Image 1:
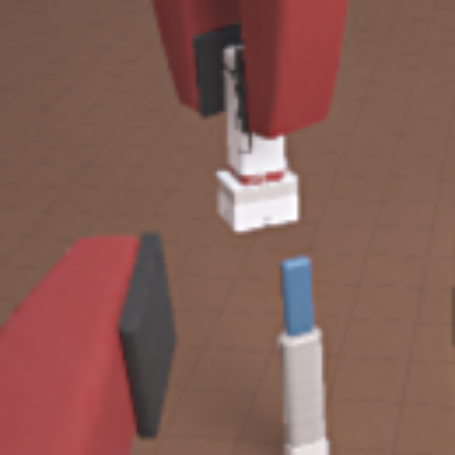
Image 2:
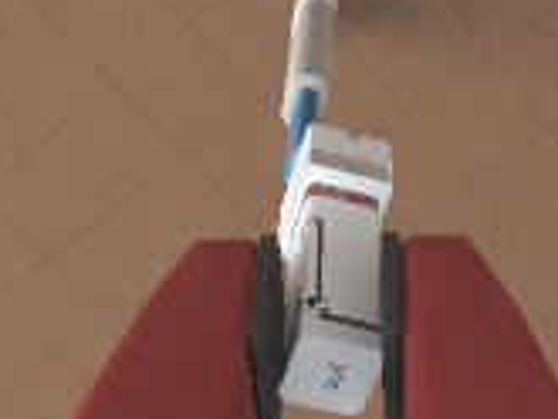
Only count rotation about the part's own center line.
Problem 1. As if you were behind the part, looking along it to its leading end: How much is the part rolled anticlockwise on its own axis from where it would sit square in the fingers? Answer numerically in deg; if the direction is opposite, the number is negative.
-19.0
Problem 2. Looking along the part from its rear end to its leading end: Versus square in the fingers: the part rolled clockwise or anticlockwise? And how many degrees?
Clockwise, 19.0 degrees
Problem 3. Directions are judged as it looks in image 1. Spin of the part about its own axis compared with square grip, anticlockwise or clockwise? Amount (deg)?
Clockwise, 19.0 degrees
